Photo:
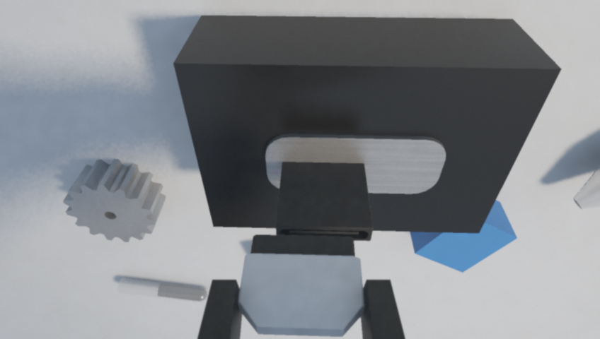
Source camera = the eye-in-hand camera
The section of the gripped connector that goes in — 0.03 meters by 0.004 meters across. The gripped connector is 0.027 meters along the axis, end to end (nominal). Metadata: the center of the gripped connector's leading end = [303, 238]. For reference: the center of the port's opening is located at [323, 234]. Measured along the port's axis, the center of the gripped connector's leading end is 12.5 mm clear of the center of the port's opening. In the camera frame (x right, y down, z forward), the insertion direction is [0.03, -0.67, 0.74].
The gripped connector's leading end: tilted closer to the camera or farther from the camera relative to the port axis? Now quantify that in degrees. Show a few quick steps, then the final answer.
If it were straight, the gripped connector would be seen about 53° from end-on
It's seen about 55° from end-on
Its back end leans 55 - 53 = 2° farther from the camera, so its leading end points closer to the camera
Answer: 2 degrees closer
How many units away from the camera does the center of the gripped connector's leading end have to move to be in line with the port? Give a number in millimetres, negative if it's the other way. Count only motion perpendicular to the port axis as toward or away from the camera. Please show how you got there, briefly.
Leading end at [303, 238], port at [323, 234]
Gap along the axis ≈ 12.5 mm
Pushed straight in, it lands at [304, 207]
Its miss has a component of 26.6 px closer to the camera
Scale that way ≈ 1.92 px/mm
Offset = 26.6 / 1.92 = 13.9 mm
Answer: +13.9
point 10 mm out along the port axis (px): [324, 258]
